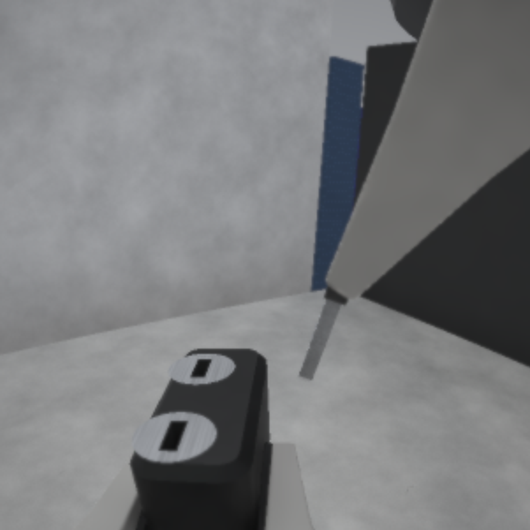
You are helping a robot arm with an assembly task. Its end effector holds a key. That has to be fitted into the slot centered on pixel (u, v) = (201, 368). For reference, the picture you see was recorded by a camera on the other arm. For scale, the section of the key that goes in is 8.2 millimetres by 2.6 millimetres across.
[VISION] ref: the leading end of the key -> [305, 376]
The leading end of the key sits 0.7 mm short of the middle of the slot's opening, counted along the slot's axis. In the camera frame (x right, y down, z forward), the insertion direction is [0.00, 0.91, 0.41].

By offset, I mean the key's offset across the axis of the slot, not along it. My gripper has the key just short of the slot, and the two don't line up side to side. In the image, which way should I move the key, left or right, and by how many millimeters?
Left, 20.9 mm

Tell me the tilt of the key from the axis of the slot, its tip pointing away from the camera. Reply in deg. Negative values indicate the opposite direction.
15

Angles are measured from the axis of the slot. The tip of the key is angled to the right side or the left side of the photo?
It is angled to the left side.

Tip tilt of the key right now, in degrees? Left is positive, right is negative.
+14°

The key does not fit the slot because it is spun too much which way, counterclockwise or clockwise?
clockwise

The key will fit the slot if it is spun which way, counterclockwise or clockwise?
counterclockwise

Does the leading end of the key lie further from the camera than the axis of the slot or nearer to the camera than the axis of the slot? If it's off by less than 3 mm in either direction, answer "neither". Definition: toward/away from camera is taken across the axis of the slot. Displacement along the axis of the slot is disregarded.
Nearer

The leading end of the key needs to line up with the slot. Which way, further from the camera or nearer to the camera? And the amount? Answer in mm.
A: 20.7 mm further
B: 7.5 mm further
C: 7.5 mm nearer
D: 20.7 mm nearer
B

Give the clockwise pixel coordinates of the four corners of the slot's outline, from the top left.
[198, 359], [212, 359], [204, 378], [189, 377]

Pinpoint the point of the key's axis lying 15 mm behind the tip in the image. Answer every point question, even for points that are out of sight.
[328, 314]

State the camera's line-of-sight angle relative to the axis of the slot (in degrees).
64°

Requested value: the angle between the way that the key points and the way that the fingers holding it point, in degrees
17°

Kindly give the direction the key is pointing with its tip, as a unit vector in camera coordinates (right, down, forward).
[-0.26, 0.77, 0.58]

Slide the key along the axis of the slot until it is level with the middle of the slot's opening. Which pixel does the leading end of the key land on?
[305, 380]

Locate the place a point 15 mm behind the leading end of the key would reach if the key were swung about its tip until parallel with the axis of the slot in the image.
[305, 303]
